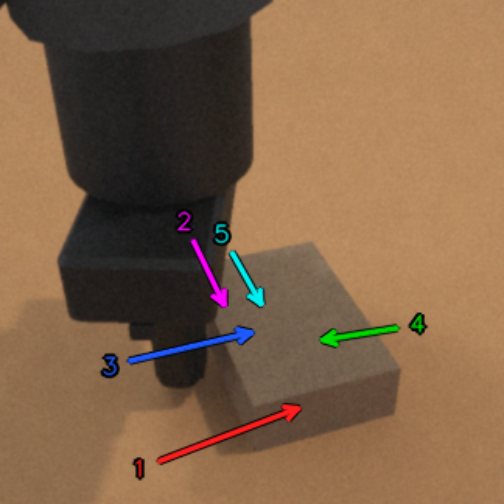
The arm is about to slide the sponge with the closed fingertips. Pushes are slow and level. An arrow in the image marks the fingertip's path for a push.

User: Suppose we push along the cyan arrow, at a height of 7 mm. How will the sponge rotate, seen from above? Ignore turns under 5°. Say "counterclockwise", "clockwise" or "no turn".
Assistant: no turn
